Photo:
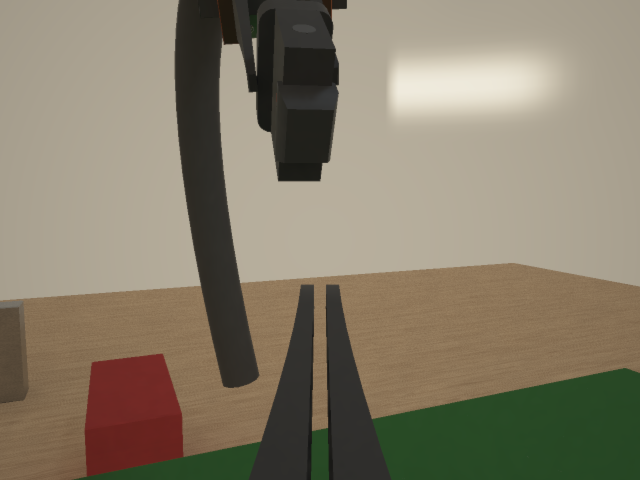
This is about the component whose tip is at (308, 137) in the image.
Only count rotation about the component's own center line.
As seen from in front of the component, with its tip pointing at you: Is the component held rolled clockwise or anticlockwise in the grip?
clockwise
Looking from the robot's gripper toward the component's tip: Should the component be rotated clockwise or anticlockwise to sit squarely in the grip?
clockwise
